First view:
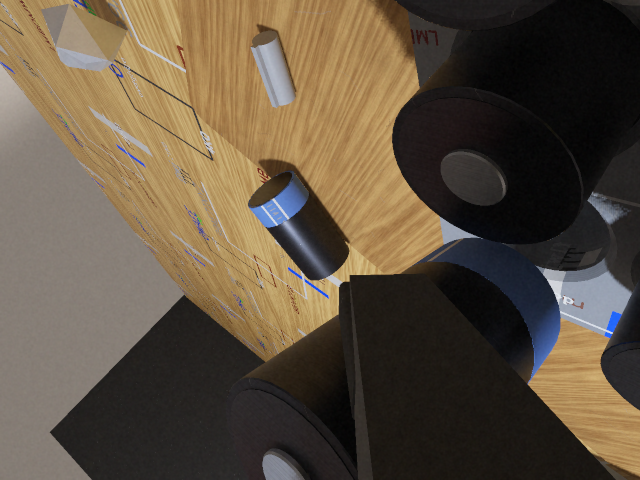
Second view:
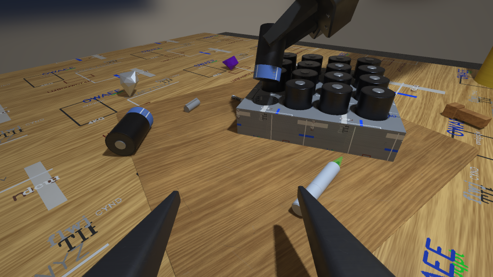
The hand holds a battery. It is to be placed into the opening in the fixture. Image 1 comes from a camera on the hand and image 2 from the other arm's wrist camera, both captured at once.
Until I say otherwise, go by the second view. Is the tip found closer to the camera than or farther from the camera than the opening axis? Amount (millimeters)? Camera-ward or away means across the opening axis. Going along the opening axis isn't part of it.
farther, 0.2 mm
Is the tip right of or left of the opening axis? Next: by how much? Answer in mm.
right, 0.1 mm
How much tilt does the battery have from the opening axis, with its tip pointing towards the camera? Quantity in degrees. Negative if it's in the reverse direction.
27
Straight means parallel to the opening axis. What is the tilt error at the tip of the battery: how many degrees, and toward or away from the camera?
27° toward the camera
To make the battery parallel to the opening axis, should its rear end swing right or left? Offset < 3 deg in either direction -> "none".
left
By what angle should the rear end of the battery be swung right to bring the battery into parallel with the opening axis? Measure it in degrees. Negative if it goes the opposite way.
-7
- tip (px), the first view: (484,304)
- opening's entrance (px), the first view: (531,230)
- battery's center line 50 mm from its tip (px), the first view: (344,436)
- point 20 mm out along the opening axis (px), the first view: (493,289)
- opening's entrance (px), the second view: (265,99)
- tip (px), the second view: (266,80)
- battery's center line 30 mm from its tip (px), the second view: (269,55)
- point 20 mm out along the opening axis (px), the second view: (265,84)
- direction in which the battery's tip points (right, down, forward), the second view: [-0.14, 0.98, 0.14]
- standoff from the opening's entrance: 24.9 mm
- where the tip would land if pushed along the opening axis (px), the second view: (265,99)
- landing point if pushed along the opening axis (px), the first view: (531,229)
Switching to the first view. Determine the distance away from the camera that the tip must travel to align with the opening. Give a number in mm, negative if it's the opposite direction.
0.2
